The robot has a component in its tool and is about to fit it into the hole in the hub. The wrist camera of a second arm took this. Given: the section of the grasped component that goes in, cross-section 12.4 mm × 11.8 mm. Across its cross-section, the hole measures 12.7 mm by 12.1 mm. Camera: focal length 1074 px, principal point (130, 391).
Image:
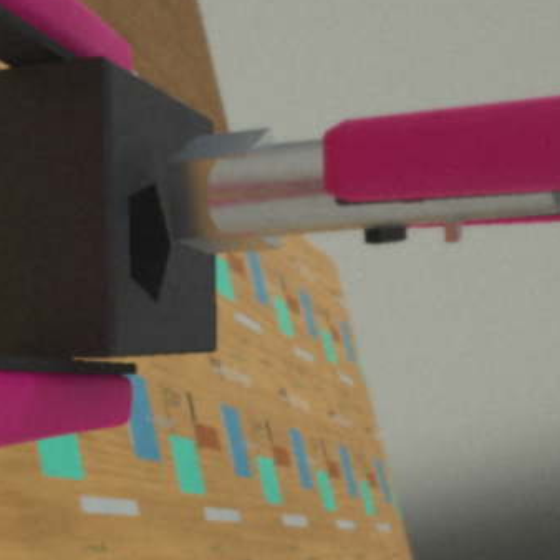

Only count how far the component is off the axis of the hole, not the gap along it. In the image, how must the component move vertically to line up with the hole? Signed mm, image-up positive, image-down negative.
-4.2 mm
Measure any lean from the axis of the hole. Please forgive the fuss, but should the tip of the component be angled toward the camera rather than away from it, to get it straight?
Yes
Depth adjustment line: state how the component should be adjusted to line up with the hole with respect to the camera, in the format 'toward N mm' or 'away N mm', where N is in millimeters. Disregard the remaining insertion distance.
toward 3.4 mm
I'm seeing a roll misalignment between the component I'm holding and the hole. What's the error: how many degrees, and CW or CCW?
11° CCW
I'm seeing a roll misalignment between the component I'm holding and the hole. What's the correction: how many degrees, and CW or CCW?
11° CW
